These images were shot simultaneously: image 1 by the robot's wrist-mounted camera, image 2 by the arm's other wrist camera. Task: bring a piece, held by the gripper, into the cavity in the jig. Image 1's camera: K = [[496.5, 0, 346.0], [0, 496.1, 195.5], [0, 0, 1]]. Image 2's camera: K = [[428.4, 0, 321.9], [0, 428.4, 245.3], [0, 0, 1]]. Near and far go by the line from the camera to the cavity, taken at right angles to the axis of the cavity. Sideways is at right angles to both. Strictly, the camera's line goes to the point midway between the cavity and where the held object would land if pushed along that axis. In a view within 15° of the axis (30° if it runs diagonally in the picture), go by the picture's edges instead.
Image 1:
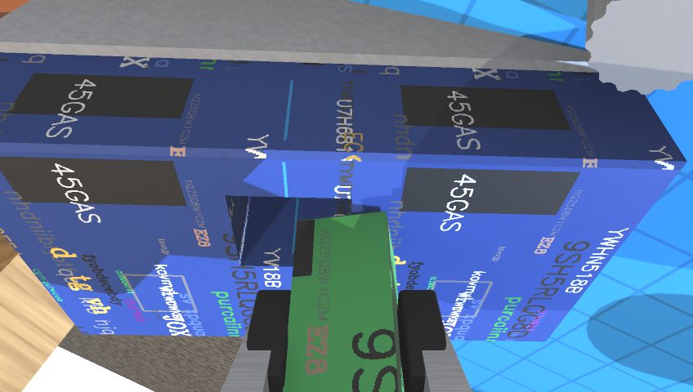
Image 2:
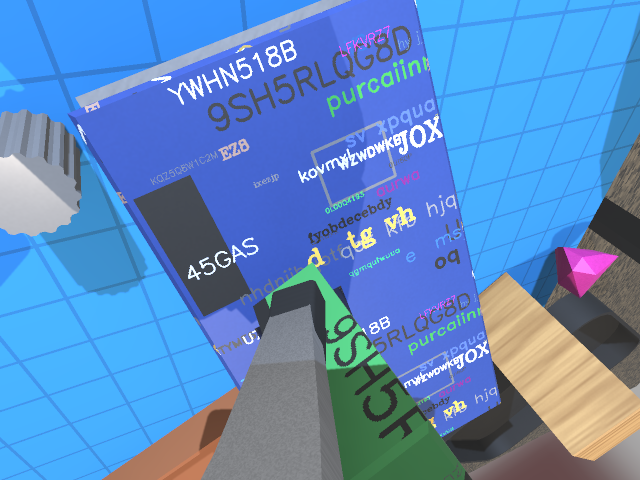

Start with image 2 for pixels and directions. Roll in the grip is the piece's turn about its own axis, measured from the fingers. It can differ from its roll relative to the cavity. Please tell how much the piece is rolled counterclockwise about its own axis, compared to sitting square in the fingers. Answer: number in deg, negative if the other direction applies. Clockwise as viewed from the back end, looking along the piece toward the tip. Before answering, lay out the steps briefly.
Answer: Across its tip, its midline runs from (275, 325) to (326, 287)
Square in the fingers, that would run from (273, 321) to (329, 291)
So it's rolled about 10° counterclockwise
Final answer: 10
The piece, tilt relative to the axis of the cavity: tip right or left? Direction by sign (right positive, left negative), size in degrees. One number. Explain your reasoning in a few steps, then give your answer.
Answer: Tip at (301, 306)
30 mm back along its center line: (348, 393)
If it were straight, that would be at (348, 392)
The difference has a component of 0.1 px left
At about 6.0 px/mm, that's 0.1 / 6.0 = 0.0 mm
Its back end leans asin(0.0 / 30) = 0° that way
Final answer: 0
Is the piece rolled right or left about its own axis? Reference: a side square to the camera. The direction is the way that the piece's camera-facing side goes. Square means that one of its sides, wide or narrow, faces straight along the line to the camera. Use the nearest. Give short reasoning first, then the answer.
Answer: Across its tip, its midline runs from (275, 325) to (326, 287)
Square to the camera, that would run from (273, 322) to (328, 290)
So it's rolled about 9° left
Final answer: left
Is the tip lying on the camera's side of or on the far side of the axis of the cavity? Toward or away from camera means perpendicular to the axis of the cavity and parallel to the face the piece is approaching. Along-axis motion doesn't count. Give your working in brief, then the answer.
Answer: Image 2: tip at (301, 306), cavity at (314, 341)
Image 1: tip at (348, 239), cavity at (291, 235)
Let g be the gap along the axis, d the offset away from image 2's camera, and s the offset to the right in image 2
s ≈ 1.2 mm
In image 2 it looks -8.4 mm out along the axis: 0.62 g + 0.79 d - 0.01 s = -8.4
In image 1 it looks 10.9 mm across the axis (right is positive): -0.99 d + 0.14 s = 10.9
Solving: g = 0.3 mm, d = -10.8 mm
Final answer: camera's side
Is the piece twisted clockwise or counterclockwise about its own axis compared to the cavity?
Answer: counterclockwise
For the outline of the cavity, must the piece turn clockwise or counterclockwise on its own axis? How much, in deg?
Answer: 12 degrees clockwise
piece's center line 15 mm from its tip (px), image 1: (348, 309)
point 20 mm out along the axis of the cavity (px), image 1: (282, 333)
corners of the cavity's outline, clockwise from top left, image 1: (224, 195), (352, 198), (347, 267), (240, 265)
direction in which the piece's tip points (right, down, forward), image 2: [-0.31, -0.36, 0.88]
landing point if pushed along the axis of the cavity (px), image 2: (301, 306)
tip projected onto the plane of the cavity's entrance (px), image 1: (348, 238)
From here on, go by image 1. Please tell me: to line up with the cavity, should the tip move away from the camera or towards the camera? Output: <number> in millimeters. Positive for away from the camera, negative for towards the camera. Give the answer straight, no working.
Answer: -0.4
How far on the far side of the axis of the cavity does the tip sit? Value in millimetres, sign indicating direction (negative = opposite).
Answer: 0.4
